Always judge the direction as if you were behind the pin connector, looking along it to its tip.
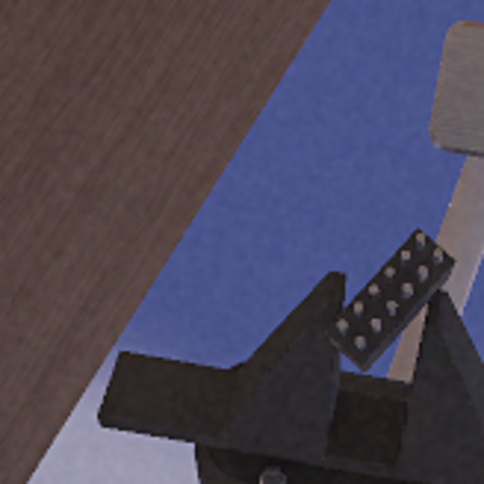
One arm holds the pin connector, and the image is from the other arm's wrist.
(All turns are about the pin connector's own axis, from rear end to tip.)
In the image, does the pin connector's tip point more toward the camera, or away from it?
toward
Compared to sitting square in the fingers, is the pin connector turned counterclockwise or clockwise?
counterclockwise
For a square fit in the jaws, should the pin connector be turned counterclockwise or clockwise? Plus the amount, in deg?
clockwise, 32°
